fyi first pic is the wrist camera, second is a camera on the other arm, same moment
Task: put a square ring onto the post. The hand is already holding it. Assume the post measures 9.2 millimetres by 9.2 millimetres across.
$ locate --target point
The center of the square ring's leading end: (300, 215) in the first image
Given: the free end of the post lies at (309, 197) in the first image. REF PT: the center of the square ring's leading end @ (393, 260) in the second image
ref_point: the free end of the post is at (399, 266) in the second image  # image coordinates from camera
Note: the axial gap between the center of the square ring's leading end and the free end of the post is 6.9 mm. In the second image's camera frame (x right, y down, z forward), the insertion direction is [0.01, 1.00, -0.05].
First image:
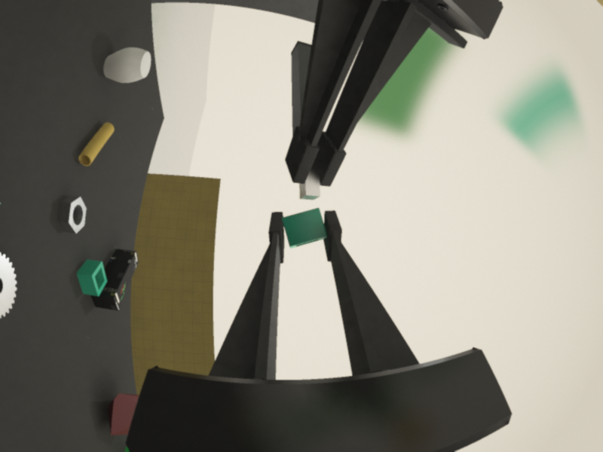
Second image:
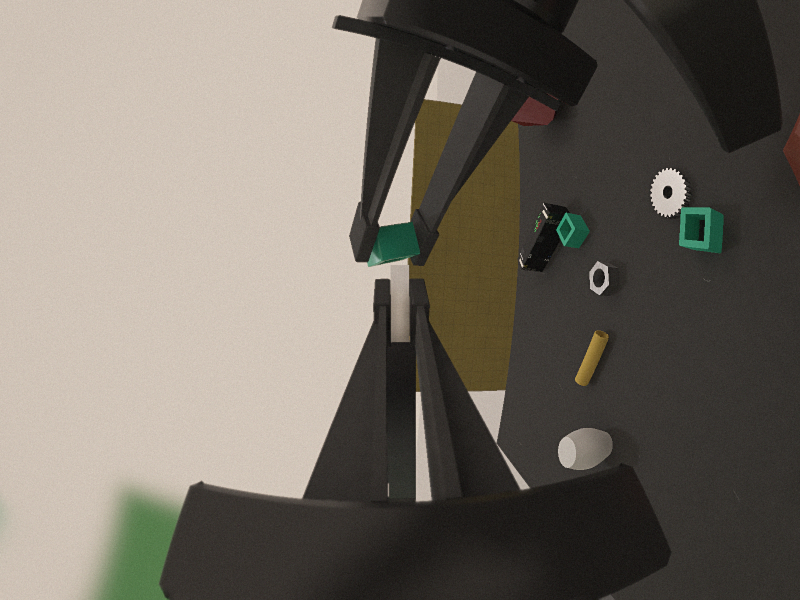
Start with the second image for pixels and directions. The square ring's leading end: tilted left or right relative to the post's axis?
Right
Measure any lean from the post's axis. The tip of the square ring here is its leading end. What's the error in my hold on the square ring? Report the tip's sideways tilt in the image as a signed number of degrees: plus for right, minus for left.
13°
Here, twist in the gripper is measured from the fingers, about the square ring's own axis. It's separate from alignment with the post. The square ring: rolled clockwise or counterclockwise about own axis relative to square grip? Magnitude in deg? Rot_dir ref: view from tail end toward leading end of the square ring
0°
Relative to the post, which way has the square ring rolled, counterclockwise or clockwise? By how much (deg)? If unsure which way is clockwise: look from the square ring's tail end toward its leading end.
Counterclockwise, 22°
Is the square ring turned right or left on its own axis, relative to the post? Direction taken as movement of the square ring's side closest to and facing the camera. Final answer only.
Right
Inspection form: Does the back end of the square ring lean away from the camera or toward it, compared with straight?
The back end leans 6° toward the camera.
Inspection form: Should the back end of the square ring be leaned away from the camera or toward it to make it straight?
The back end should be leaned 6° away from the camera.
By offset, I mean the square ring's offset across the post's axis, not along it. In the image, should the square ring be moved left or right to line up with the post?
Right
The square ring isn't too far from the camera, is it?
Yes, it is.
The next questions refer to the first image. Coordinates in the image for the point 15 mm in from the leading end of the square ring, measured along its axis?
(306, 237)
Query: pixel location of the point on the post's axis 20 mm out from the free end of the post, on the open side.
(311, 231)
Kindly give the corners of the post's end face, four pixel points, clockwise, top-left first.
(299, 199), (306, 195), (320, 196), (313, 200)
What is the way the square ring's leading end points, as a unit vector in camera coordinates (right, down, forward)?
[-0.27, -0.95, 0.13]
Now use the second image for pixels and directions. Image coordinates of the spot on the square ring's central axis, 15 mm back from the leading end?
(387, 235)
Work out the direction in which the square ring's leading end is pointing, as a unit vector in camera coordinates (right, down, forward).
[0.23, 0.97, 0.05]
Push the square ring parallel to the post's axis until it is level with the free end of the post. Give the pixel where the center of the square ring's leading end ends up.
(393, 272)
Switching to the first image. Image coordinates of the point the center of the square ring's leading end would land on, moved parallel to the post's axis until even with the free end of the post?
(299, 205)
